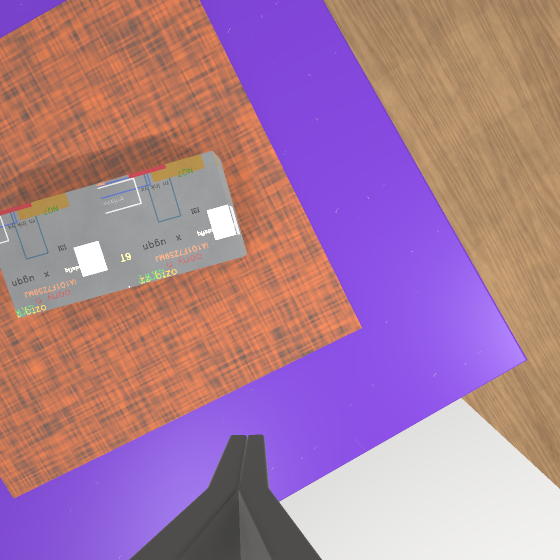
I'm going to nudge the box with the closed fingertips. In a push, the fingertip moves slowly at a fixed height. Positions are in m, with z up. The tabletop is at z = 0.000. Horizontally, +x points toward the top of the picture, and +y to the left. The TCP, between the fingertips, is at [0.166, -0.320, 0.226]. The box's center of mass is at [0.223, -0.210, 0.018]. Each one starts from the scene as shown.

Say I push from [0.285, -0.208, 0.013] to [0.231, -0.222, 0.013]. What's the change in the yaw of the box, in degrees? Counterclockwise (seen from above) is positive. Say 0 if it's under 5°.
-20

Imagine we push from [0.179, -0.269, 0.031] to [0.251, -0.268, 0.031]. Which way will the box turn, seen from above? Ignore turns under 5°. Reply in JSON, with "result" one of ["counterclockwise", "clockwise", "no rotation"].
{"result": "counterclockwise"}

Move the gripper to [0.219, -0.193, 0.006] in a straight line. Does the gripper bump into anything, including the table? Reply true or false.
true

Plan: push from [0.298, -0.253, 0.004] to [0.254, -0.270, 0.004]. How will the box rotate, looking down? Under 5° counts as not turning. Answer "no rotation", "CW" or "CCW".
CW

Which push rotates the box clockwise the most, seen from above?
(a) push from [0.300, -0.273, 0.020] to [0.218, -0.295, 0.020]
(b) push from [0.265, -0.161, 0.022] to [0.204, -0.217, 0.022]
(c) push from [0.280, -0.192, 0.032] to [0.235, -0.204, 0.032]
(a)

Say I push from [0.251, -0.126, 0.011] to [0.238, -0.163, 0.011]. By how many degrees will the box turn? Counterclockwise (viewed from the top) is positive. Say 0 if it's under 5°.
12

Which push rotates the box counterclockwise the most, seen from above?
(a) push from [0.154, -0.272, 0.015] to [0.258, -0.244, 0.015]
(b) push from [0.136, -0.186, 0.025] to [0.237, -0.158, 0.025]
(a)

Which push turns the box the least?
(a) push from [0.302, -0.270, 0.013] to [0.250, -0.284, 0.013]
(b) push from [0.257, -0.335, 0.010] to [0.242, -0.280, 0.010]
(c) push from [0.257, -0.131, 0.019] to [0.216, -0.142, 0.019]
(b)

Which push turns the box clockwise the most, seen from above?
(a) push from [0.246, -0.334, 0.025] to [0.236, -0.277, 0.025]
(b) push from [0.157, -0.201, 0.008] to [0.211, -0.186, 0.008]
(b)
